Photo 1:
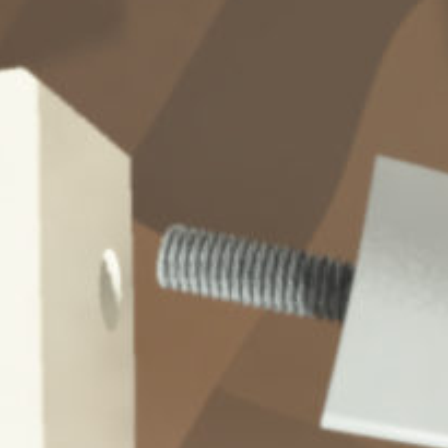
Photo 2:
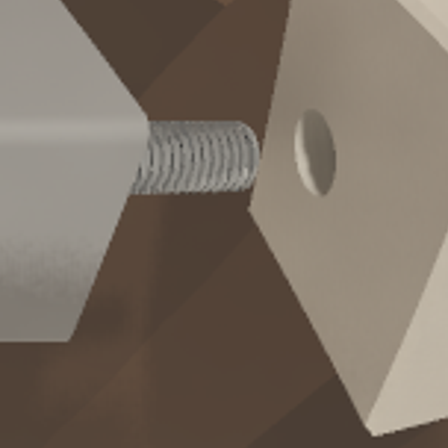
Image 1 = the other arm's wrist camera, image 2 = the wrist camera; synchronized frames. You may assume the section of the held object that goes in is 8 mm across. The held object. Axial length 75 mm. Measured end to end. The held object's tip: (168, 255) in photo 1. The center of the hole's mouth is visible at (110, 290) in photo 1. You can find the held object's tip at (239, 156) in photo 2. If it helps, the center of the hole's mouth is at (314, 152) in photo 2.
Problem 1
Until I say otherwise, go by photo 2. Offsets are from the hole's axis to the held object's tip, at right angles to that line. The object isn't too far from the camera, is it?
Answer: Yes, it is.
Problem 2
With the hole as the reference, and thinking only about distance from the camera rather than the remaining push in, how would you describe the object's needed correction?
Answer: Closer to the camera
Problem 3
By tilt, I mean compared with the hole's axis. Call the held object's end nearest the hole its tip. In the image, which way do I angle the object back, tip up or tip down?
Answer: Tip up
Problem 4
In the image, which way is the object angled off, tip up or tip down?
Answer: Tip down
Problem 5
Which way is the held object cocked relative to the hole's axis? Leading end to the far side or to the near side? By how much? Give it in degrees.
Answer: 14 deg to the far side
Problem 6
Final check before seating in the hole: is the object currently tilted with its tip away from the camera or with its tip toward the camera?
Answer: It is tilted with its tip 14° away from the camera.
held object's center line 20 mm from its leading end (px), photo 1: (330, 289)
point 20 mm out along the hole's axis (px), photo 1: (286, 286)
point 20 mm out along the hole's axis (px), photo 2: (139, 175)
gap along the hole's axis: 5.7 mm
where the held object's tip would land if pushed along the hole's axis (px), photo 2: (285, 150)
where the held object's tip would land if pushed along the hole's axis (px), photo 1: (122, 257)
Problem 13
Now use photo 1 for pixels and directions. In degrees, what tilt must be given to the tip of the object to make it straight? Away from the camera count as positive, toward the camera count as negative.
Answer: -8°
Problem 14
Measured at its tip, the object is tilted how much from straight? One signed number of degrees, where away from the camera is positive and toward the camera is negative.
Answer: +8°
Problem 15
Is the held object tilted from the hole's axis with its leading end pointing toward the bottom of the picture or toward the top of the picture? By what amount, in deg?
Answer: 13 deg up
